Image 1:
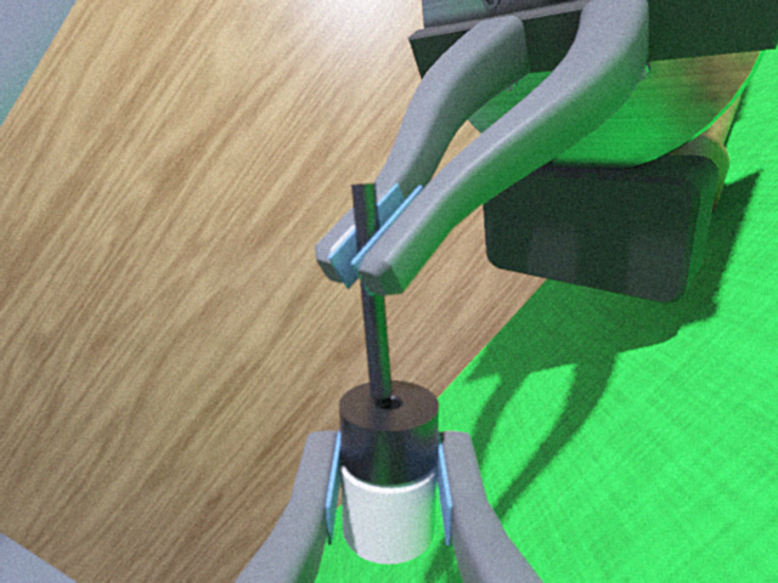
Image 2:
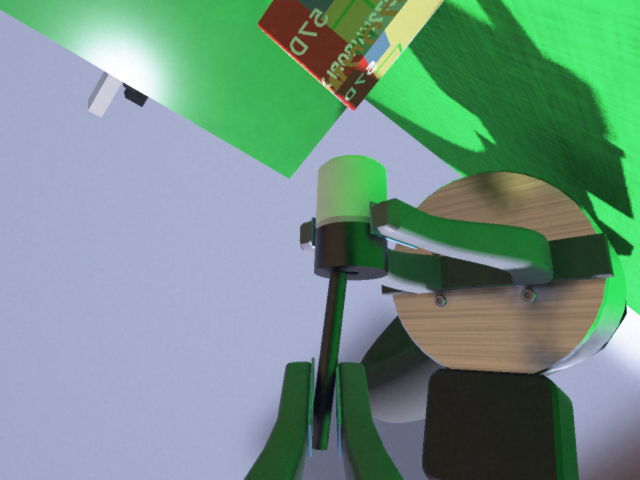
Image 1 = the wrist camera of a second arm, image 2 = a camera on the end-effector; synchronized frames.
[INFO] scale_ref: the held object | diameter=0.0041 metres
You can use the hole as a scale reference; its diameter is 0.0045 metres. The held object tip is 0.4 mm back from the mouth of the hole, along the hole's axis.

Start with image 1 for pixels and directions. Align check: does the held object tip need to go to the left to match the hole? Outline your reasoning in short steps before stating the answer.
Leading end at (381, 393), hole at (388, 402)
Gap along the axis ≈ 0.4 mm
Pushed straight in, it lands at (381, 395)
Its miss has a component of 7.6 px to the left
Scale that way ≈ 5.62 px/mm
Offset = 7.6 / 5.62 = 1.4 mm
Final answer: no
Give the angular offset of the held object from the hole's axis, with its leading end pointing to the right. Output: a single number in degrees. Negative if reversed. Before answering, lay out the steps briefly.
Leading end at (381, 393)
30 mm back along its center line: (367, 226)
If it were straight, that would be at (380, 227)
The difference has a component of 13.7 px to the left
At about 6.07 px/mm, that's 13.7 / 6.07 = 2.3 mm
Its tail end leans asin(2.3 / 30) = 4° that way, so its leading end points to the right
Final answer: 4
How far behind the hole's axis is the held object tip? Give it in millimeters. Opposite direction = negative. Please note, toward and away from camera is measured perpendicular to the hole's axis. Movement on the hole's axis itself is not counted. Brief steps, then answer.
Image 1: leading end at (381, 393), hole at (388, 402)
Image 2: leading end at (338, 273), hole at (350, 273)
Let g be the gap along the axis, d the offset away from image 1's camera, and s the offset to the right in image 1
s ≈ -1.4 mm
In image 1 it looks 1.6 mm out along the axis: 0.87 g + 0.49 d = 1.6
In image 2 it looks 0.1 mm out along the axis: 0.98 g - 0.15 d - 0.12 s = 0.1
Solving: g = 0.3 mm, d = 2.7 mm
Final answer: 2.7
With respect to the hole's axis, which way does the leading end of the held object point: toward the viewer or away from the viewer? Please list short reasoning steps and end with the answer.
If it were straight, the held object would be seen about 62° from end-on
It's seen about 66° from end-on
Its tail end leans 66 - 62 = 4° away from the viewer, so its leading end points toward the viewer
Final answer: toward
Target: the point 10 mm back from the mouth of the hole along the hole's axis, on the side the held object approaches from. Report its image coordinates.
(388, 349)
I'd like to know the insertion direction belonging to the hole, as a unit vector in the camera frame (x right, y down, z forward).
[0.00, 0.96, 0.27]
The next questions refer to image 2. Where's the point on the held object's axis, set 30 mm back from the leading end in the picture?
(322, 410)
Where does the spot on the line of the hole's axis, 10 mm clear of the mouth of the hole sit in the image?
(350, 316)
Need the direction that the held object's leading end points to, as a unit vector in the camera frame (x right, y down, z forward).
[0.13, -0.95, 0.27]
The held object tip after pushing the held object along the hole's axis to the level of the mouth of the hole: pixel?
(339, 272)
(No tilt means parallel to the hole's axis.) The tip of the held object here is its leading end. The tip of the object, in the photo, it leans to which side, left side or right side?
right
